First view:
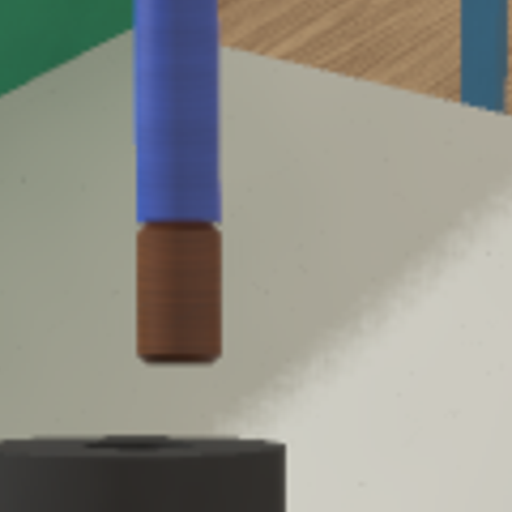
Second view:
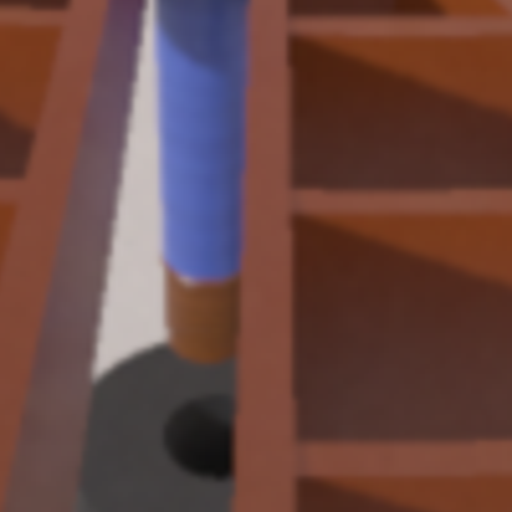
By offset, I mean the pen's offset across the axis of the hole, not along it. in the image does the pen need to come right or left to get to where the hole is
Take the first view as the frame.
left
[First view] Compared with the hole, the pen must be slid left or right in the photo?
Left
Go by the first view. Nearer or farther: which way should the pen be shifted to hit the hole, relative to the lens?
Nearer
